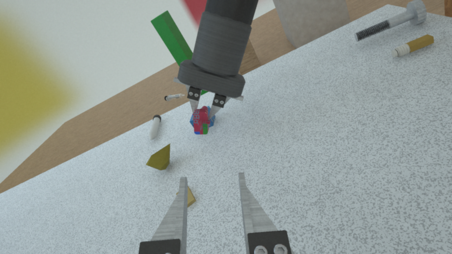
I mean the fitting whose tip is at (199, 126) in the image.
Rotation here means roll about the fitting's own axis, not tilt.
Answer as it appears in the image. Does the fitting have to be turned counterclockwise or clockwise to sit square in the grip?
clockwise

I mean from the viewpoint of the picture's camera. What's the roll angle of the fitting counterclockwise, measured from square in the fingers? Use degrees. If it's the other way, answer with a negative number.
17
